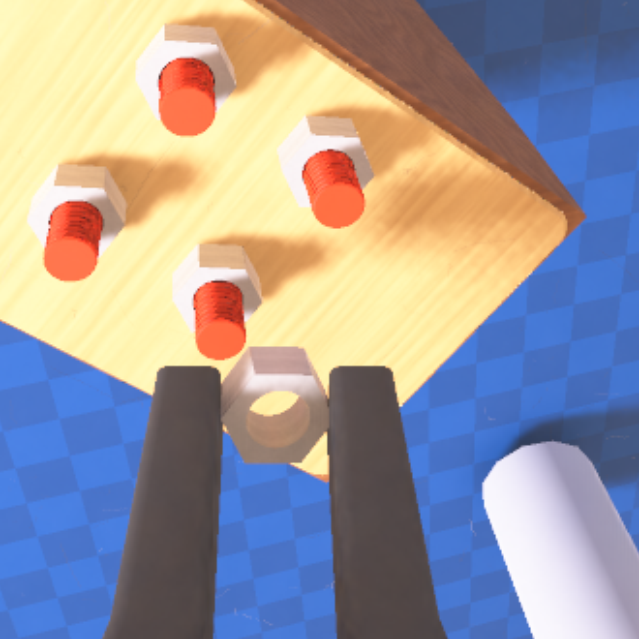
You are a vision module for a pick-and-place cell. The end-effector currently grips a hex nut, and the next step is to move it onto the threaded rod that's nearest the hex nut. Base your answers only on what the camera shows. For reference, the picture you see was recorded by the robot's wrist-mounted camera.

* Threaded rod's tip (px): [221, 341]
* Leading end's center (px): [271, 388]
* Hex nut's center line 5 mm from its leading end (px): [276, 410]
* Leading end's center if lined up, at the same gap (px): [227, 423]
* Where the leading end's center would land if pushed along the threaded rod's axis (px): [260, 309]

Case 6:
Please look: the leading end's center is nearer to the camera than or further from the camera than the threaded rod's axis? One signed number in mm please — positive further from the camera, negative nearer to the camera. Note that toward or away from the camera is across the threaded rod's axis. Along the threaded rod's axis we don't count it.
-5

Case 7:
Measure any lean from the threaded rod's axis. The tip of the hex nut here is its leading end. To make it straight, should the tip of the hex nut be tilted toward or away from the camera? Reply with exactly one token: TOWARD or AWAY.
TOWARD

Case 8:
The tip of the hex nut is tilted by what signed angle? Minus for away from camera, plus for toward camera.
-9°

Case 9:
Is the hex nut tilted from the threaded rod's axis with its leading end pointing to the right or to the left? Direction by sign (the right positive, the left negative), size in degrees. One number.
-3
